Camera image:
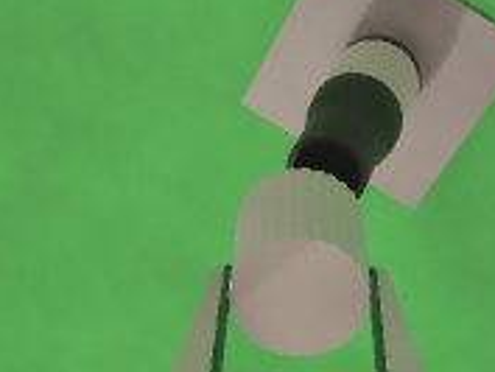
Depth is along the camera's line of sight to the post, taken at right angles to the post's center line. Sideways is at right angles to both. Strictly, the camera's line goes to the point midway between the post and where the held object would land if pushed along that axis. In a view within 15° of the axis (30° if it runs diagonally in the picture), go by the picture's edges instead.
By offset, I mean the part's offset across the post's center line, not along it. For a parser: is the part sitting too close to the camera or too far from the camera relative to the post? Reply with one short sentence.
It is too far from the camera.
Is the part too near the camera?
No
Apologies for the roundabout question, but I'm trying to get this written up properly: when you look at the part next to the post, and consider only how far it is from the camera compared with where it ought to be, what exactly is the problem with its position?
It's too far from the camera
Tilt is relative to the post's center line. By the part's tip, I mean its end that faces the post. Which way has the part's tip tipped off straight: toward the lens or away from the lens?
Away from the lens, by 6°.
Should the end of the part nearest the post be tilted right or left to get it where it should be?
right
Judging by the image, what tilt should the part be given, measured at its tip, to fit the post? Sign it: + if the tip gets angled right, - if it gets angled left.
13°
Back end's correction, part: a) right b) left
b
